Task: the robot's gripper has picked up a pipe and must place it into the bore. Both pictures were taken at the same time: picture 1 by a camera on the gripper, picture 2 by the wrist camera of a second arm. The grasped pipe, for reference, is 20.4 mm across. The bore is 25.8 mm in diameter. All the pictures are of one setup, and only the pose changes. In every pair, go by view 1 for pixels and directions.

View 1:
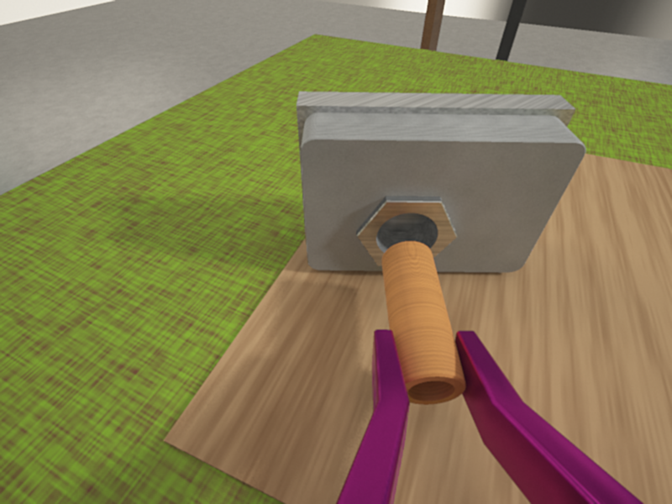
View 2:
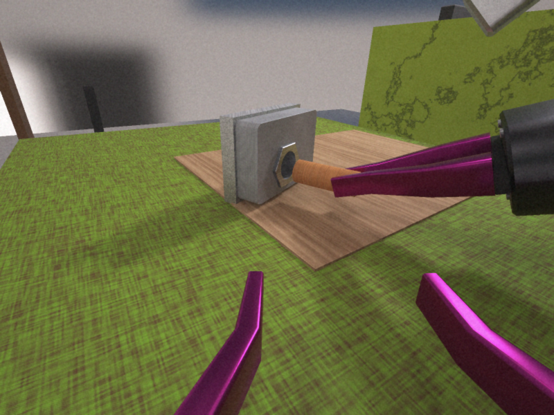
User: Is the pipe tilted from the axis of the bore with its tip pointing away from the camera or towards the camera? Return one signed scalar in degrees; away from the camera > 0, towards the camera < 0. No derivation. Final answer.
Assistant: 0
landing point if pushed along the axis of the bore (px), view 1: [403, 241]
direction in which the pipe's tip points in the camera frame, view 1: [0.01, -0.70, 0.71]

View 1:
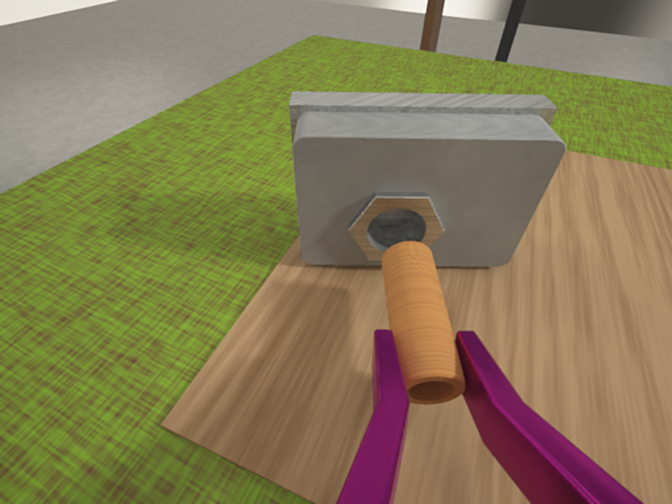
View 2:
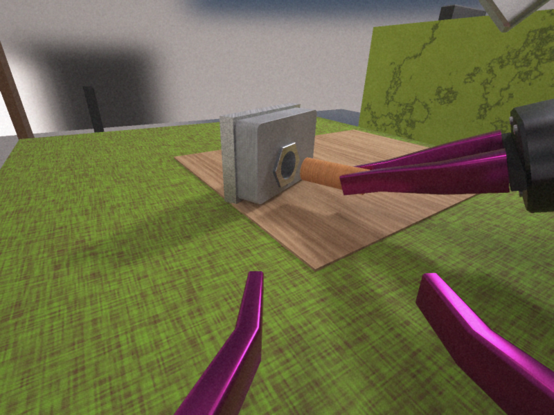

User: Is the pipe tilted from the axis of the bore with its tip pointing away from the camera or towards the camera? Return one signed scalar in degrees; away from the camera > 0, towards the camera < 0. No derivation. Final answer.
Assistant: 0
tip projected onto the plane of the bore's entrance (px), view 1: [401, 233]
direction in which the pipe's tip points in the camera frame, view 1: [0.01, -0.70, 0.71]

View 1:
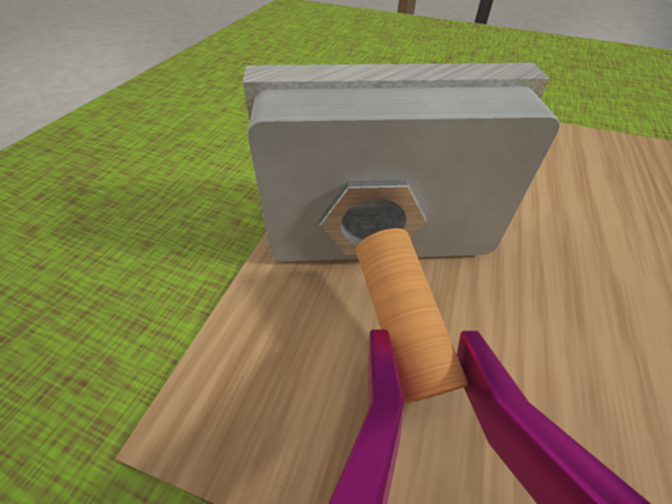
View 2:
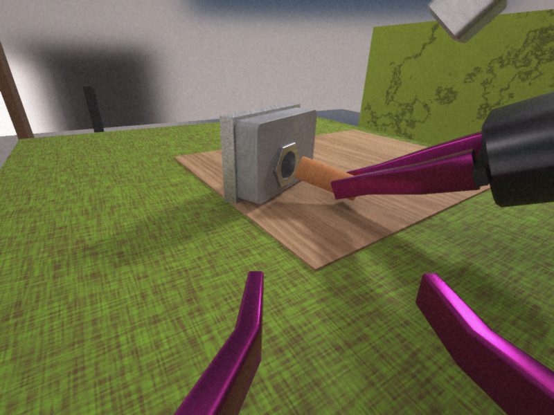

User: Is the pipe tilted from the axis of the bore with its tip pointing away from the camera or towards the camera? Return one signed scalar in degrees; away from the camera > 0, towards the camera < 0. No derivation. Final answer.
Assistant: -17
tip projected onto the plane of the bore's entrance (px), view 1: [378, 223]
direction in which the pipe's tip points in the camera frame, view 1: [-0.25, -0.87, 0.43]
